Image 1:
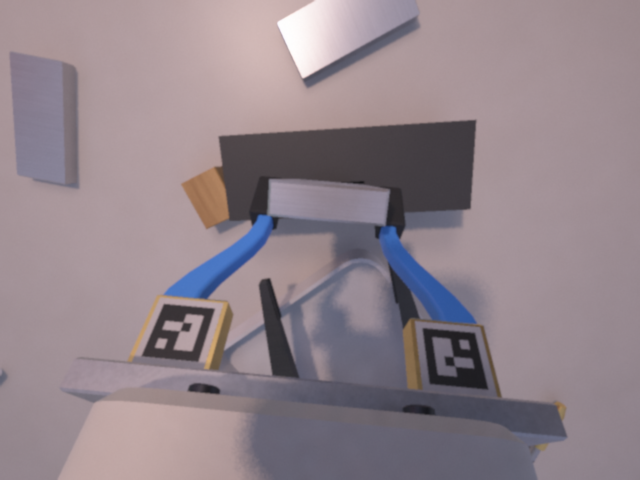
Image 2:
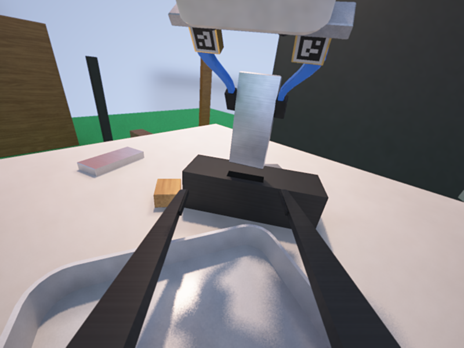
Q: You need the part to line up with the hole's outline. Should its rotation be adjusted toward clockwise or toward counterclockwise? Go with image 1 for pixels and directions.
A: It should be adjusted toward counterclockwise.
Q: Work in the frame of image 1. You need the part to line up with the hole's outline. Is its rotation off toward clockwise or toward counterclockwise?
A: It's off toward clockwise.
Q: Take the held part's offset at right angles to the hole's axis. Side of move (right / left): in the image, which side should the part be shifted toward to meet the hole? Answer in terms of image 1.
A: Right
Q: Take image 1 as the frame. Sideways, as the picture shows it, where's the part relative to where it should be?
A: Too far left
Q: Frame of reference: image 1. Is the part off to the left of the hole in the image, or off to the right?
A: It's off to the left.
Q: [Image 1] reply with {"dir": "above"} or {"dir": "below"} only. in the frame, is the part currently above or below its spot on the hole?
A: {"dir": "above"}
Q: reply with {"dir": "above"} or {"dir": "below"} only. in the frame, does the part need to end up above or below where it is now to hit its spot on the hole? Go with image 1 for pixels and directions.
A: {"dir": "below"}
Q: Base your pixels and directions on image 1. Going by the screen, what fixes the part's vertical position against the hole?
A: Bring it lower
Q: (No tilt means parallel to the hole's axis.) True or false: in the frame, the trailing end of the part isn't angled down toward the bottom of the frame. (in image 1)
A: True
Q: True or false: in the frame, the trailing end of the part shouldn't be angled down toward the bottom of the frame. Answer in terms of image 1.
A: False
